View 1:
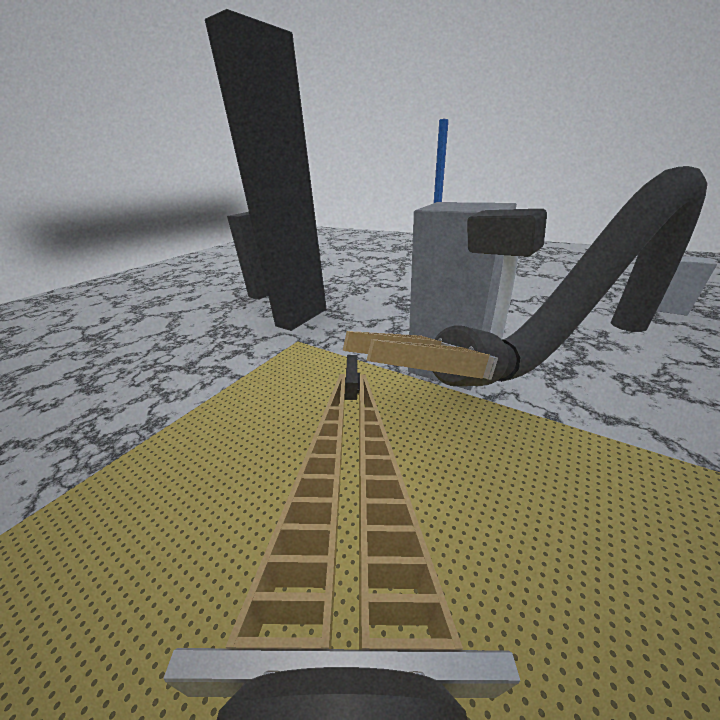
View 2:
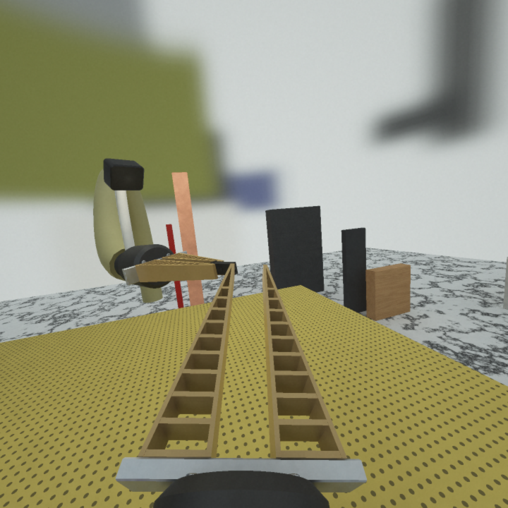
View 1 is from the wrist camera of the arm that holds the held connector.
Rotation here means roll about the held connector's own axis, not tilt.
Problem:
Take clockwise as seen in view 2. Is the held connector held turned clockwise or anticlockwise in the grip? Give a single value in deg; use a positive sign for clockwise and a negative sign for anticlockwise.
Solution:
0
